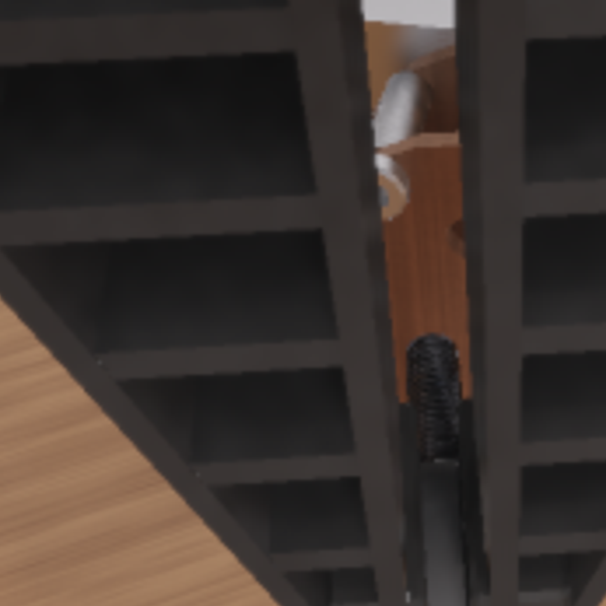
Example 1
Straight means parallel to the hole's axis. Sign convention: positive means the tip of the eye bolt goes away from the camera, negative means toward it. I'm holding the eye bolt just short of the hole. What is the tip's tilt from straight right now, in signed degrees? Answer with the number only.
8
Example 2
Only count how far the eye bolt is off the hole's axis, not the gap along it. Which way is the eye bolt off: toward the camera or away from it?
Toward the camera, 3.2 mm.
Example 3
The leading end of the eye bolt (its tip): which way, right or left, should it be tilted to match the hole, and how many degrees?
Right, 14°
